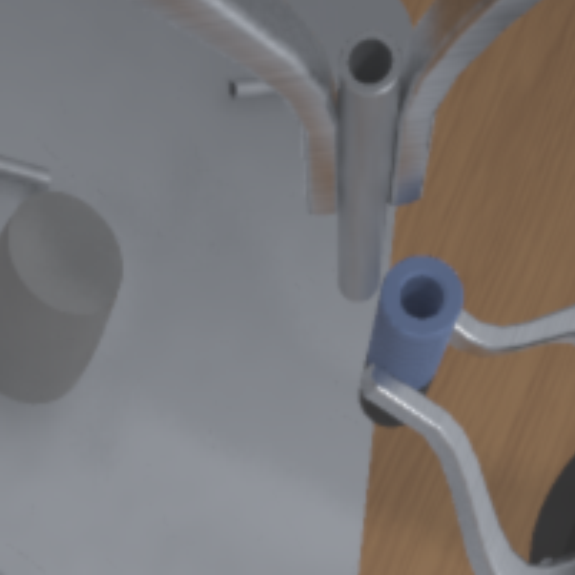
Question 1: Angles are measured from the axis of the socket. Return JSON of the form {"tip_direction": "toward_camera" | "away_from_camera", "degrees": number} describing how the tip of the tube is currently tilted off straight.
{"tip_direction": "away_from_camera", "degrees": 4}

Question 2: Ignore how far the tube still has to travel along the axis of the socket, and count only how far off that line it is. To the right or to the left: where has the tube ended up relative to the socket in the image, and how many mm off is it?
To the left, 11.6 mm

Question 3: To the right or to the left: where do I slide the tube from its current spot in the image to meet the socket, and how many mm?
To the right, 11.6 mm

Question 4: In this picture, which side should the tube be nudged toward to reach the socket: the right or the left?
It should be nudged toward the right.

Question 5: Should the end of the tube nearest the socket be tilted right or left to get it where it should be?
left

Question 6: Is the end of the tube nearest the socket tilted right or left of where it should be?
right
